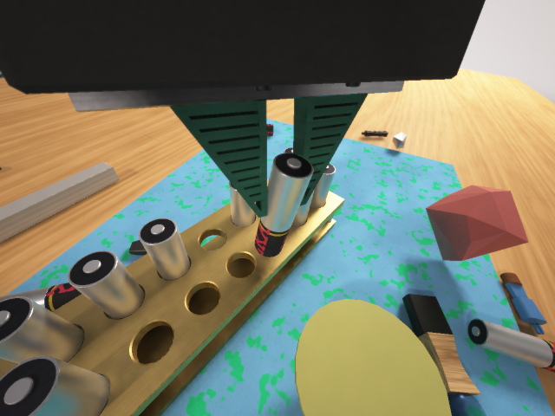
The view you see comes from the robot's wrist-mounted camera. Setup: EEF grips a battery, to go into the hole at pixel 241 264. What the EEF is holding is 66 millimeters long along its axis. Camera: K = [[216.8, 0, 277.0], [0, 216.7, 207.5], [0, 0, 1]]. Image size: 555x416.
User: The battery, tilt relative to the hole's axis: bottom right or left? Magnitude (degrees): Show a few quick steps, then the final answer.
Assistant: Bottom at (268, 245)
50 mm back along its center line: (285, 189)
If it were straight, that would be at (274, 184)
The difference has a component of 11.1 px right
At about 2.03 px/mm, that's 11.1 / 2.03 = 5.5 mm
Its top leans asin(5.5 / 50) = 6° that way, so its bottom points left
Answer: left, 6°
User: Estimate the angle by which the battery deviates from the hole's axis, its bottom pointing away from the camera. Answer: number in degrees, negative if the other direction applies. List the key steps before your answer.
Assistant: Bottom at (268, 245)
50 mm back along its center line: (285, 189)
If it were straight, that would be at (274, 184)
The difference has a component of 3.7 px closer to the camera
At about 1.3 px/mm, that's 3.7 / 1.3 = 2.8 mm
Its top leans asin(2.8 / 50) = 3° that way, so its bottom points farther from the camera
Answer: 3
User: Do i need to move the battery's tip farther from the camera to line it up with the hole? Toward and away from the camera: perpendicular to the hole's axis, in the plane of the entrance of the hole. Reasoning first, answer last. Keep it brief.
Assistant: Bottom at (268, 245), hole at (241, 264)
Gap along the axis ≈ 11.8 mm
Pushed straight in, it lands at (267, 255)
Its miss has a component of 9.1 px farther from the camera
Scale that way ≈ 1.29 px/mm
Offset = 9.1 / 1.29 = 7.1 mm
Answer: no
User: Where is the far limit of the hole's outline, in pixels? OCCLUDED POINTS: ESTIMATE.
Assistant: (242, 252)
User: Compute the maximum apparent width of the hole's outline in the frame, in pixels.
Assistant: 29 px
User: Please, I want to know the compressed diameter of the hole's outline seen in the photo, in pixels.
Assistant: 25 px
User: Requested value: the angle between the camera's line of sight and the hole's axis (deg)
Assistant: 31°
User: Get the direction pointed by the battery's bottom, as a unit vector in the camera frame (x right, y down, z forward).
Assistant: [-0.20, 0.66, 0.72]
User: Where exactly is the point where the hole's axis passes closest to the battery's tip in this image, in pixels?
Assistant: (240, 253)
